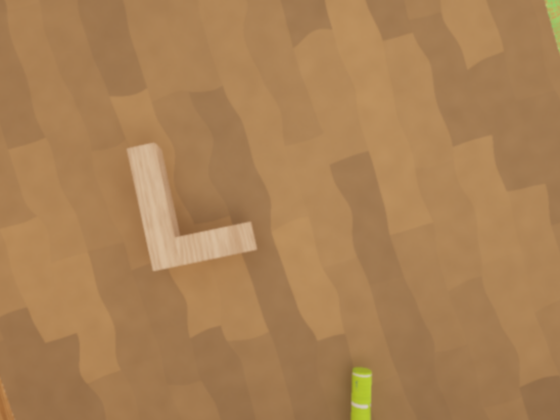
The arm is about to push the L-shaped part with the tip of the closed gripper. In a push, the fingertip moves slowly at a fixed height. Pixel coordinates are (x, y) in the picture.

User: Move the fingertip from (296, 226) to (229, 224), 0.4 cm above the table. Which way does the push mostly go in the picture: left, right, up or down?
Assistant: left

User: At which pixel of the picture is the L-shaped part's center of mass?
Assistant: (180, 222)

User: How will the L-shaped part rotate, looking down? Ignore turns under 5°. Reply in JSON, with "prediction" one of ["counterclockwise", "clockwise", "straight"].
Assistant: {"prediction": "straight"}
